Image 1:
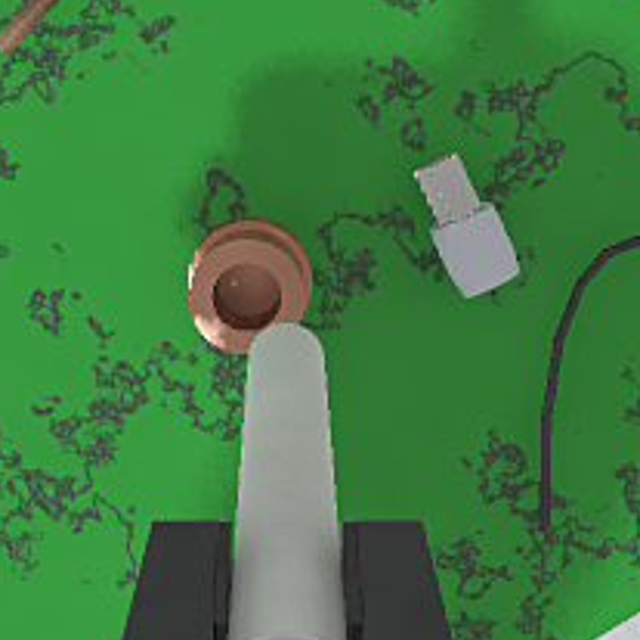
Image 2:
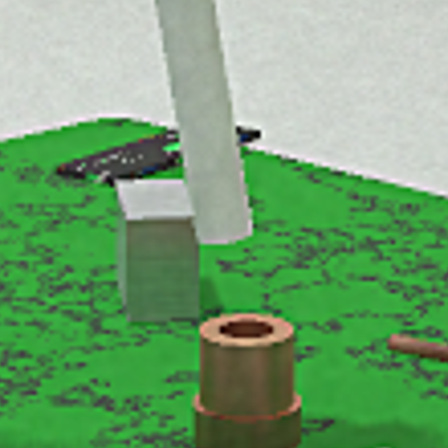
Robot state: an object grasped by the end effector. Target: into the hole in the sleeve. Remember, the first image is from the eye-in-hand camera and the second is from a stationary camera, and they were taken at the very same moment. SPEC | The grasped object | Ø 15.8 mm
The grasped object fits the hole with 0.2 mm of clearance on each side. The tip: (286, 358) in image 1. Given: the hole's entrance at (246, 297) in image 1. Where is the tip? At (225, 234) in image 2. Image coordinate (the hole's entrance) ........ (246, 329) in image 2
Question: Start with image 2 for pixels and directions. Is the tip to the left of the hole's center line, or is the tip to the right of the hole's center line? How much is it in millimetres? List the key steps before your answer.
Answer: Tip at (225, 234), hole at (246, 329)
Gap along the axis ≈ 31.5 mm
Pushed straight in, it lands at (226, 341)
Its miss has a component of 20.3 px to the left
Scale that way ≈ 3.52 px/mm
Offset = 20.3 / 3.52 = 5.8 mm
Final answer: left, 5.8 mm
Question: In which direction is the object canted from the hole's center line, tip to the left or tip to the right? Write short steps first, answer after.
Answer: Tip at (225, 234)
50 mm back along its center line: (195, 62)
If it were straight, that would be at (223, 58)
The difference has a component of 27.9 px to the left
At about 3.68 px/mm, that's 27.9 / 3.68 = 7.6 mm
Its tail end leans asin(7.6 / 50) = 9° that way, so its tip points to the right
Final answer: right
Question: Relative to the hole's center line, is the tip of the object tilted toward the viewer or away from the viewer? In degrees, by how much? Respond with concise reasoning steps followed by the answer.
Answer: If it were straight, the object would be seen about 73° from end-on
It's seen about 72° from end-on
Its tail end leans 73 - 72 = 1° toward the viewer, so its tip points away from the viewer
Final answer: away, 1 deg
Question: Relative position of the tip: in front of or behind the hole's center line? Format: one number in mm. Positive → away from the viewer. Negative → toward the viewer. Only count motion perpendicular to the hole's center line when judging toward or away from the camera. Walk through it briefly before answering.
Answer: Tip at (225, 234), hole at (246, 329)
Gap along the axis ≈ 31.5 mm
Pushed straight in, it lands at (226, 341)
Its miss has a component of 12.3 px toward the viewer
Scale that way ≈ 1.16 px/mm
Offset = 12.3 / 1.16 = 10.6 mm
Final answer: -10.6
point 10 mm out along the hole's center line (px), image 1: (245, 304)
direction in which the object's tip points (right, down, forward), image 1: [0.01, -0.40, 0.91]
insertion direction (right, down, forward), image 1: [0.02, -0.26, 0.97]
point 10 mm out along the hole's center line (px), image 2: (246, 296)
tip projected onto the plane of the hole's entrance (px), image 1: (286, 329)
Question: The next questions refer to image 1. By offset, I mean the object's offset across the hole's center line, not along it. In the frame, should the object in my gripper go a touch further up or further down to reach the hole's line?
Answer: up
